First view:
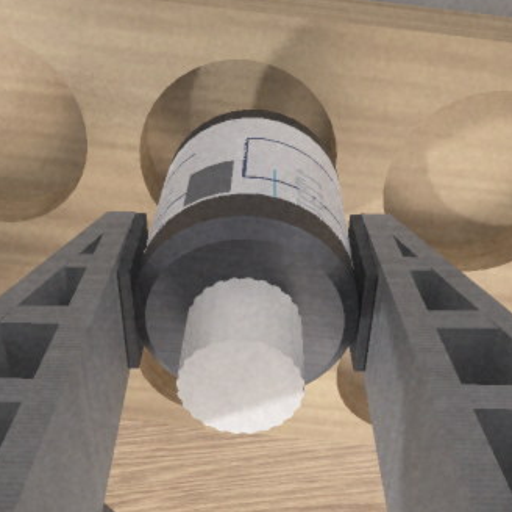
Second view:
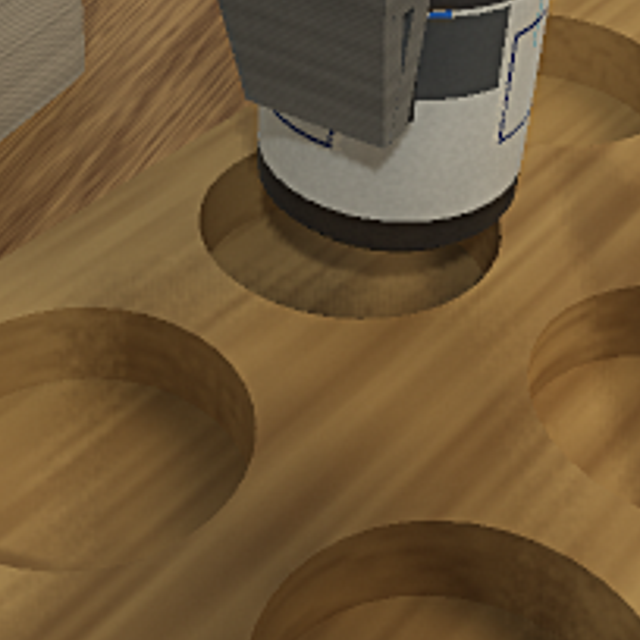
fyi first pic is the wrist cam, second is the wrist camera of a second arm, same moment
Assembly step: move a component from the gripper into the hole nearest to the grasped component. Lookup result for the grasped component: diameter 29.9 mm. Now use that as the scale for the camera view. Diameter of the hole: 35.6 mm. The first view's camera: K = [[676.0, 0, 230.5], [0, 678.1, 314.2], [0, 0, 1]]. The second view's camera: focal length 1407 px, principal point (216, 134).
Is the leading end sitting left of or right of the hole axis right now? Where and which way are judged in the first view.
Right
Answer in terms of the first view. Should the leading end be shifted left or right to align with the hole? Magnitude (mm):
Left, 2.9 mm
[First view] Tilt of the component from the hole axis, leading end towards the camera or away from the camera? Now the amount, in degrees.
Towards, 1°
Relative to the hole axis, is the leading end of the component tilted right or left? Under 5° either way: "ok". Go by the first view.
ok
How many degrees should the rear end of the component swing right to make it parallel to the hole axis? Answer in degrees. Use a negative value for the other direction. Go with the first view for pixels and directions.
1
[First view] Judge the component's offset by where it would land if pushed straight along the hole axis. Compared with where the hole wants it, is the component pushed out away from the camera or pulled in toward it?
Pushed out
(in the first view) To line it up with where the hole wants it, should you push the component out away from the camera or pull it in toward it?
Pull in
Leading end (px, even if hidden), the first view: (252, 188)
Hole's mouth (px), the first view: (237, 161)
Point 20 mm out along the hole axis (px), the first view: (234, 212)
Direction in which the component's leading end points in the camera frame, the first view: [0.05, -0.60, 0.80]
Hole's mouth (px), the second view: (349, 220)
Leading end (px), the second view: (384, 180)
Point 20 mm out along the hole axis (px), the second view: (359, 75)
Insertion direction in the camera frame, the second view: [-0.01, 0.83, 0.55]
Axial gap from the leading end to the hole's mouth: 5.2 mm
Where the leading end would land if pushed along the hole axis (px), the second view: (381, 216)
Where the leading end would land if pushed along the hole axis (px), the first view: (252, 175)
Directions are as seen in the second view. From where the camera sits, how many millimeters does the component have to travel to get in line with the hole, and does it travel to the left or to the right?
3.8 mm, to the left
